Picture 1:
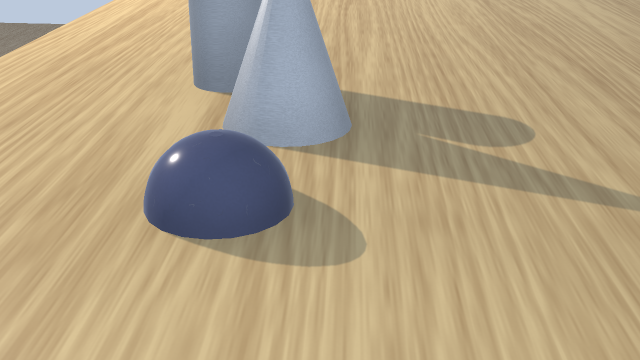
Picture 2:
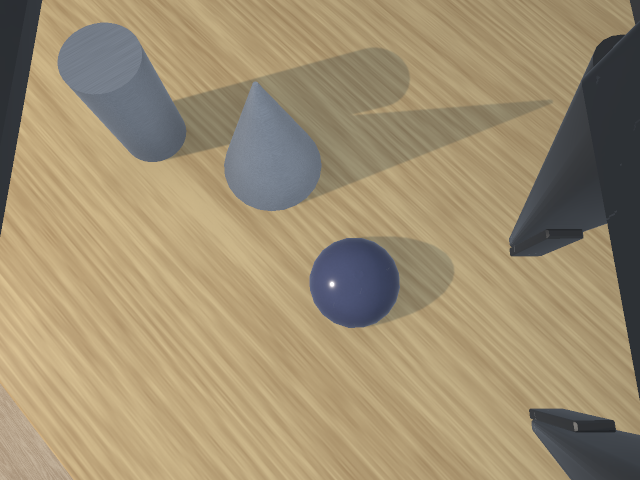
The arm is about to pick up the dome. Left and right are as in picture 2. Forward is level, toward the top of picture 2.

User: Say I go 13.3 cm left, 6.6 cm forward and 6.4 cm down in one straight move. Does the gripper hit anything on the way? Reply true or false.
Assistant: false
